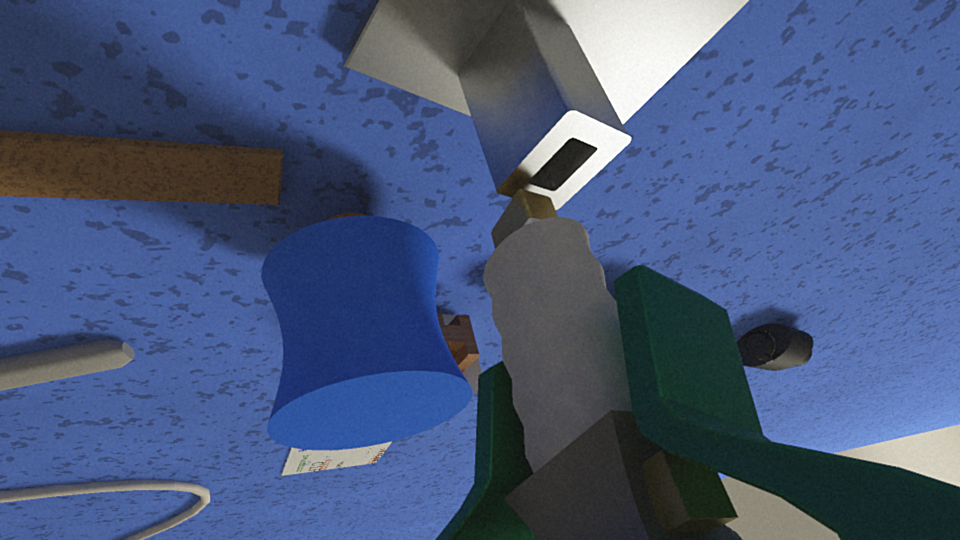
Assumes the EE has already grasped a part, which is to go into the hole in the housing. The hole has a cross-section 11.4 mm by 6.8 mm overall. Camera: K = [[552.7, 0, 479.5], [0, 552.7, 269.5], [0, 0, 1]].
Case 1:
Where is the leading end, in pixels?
(519, 214)

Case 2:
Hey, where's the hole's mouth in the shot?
(562, 165)

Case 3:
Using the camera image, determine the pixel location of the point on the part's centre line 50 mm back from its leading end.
(616, 509)

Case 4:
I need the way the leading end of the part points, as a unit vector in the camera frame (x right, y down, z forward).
[-0.18, -0.75, 0.64]

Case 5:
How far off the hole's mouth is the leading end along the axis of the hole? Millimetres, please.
2.3 mm

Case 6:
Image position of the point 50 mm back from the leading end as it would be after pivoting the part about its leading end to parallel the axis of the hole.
(627, 517)

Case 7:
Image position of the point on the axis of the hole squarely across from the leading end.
(566, 175)

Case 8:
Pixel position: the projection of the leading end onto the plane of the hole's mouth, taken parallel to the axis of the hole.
(516, 204)

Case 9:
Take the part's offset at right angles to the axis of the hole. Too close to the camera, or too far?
Too far.

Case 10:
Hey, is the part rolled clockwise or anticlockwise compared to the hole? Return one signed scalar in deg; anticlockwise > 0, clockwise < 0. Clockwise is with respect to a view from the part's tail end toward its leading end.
7.8

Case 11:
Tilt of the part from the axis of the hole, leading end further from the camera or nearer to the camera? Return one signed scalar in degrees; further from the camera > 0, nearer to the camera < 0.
8.7

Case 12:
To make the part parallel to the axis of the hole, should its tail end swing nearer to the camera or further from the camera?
further

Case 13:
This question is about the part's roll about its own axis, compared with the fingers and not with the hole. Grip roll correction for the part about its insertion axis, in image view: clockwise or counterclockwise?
clockwise

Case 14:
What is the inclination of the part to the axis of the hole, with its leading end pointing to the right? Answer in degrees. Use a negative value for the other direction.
0.4
